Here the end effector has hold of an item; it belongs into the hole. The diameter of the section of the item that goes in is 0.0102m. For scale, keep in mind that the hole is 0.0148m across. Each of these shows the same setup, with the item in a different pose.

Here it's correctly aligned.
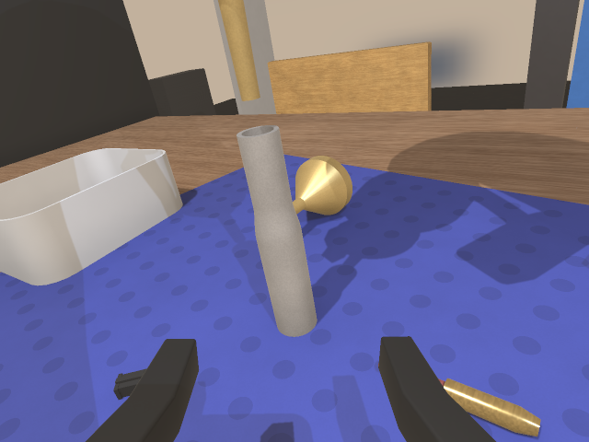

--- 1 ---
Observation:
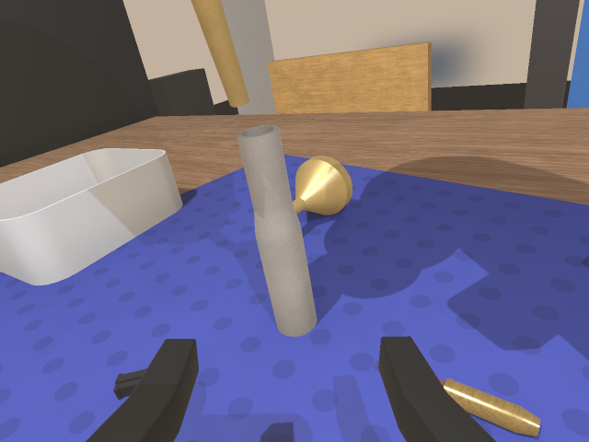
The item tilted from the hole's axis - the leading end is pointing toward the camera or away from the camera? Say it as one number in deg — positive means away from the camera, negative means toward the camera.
15
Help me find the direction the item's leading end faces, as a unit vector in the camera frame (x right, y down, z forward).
[0.21, 0.71, 0.67]

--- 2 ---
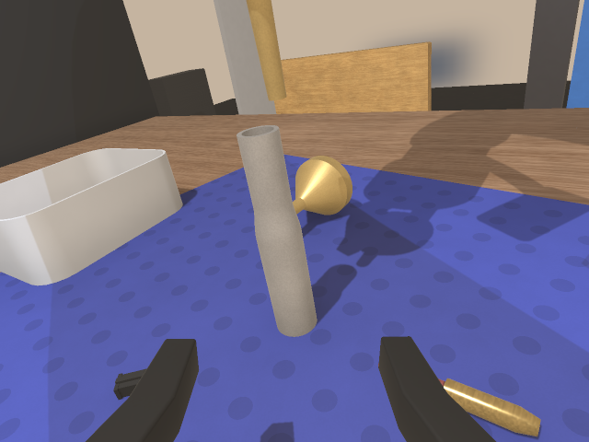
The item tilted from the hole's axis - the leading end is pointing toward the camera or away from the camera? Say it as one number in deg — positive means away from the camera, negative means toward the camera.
0
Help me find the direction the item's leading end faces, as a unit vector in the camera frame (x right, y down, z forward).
[0.18, 0.87, 0.46]

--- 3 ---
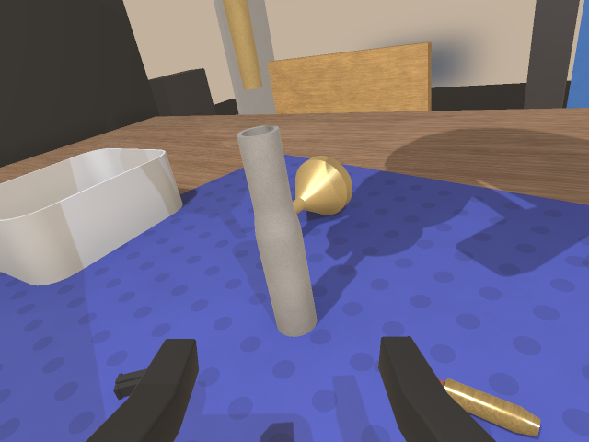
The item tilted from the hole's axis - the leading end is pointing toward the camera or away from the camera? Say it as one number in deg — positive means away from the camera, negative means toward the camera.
0
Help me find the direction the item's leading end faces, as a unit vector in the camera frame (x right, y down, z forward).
[0.16, 0.87, 0.46]

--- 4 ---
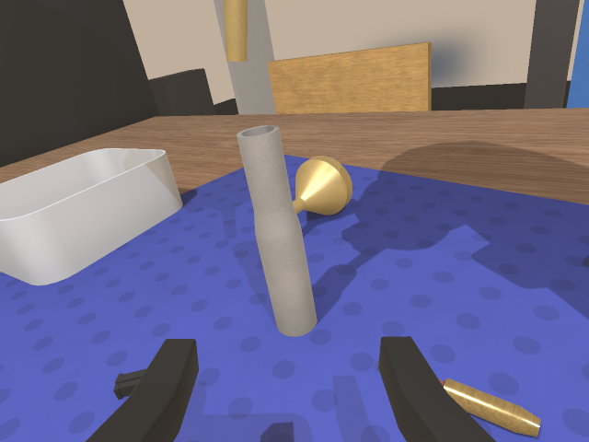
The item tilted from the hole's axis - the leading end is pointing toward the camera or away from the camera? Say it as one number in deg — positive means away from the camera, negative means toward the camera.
-2
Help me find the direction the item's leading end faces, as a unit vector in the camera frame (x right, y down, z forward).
[-0.04, 0.91, 0.41]

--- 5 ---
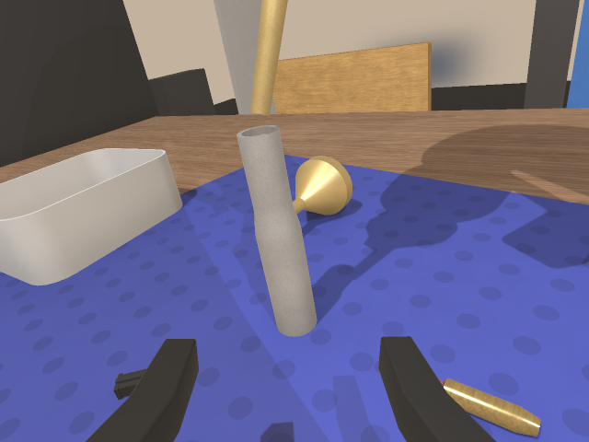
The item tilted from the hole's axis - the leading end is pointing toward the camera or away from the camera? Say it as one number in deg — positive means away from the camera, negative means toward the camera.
-11
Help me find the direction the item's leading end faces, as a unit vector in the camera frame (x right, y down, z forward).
[-0.16, 0.96, 0.25]
